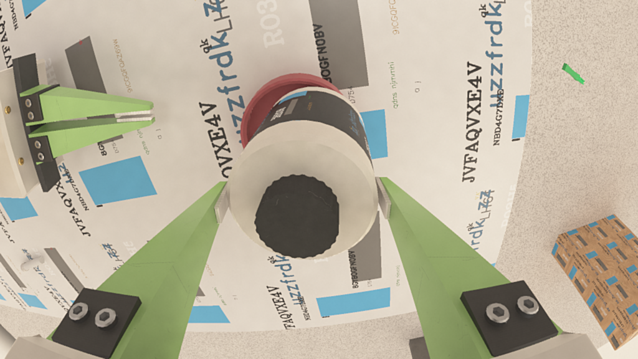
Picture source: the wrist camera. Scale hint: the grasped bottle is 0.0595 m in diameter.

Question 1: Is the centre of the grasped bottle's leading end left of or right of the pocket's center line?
right
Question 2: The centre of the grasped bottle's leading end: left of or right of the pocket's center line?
right
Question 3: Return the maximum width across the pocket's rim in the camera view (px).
104 px
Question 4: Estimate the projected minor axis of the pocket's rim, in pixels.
96 px
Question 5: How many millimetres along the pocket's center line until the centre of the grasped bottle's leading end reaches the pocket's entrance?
5 mm
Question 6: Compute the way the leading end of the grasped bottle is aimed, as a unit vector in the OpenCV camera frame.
[0.08, -0.51, 0.86]
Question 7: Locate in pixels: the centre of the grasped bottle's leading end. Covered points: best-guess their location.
(314, 135)
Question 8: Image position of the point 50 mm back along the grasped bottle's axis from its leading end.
(306, 177)
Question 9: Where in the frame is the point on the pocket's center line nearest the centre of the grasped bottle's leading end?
(297, 139)
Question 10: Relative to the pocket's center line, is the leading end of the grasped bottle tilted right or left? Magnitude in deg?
right, 6 degrees
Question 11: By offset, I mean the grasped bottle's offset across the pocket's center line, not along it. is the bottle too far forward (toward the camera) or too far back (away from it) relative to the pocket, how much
too far forward, 3 mm
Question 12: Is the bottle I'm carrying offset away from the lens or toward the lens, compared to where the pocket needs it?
It's offset toward the lens.
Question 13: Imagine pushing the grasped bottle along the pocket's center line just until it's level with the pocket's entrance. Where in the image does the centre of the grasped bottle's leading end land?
(314, 131)
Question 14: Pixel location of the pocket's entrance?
(298, 135)
